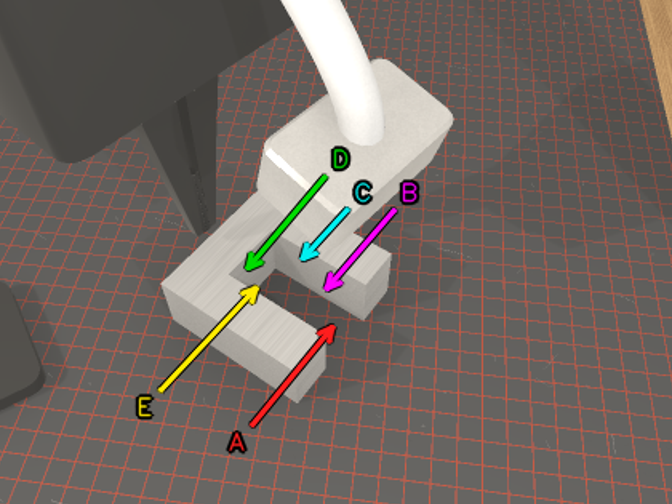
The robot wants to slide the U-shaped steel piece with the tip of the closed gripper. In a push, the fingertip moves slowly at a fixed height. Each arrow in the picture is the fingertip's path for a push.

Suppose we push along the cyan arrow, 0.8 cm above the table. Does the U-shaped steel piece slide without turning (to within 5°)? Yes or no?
Yes
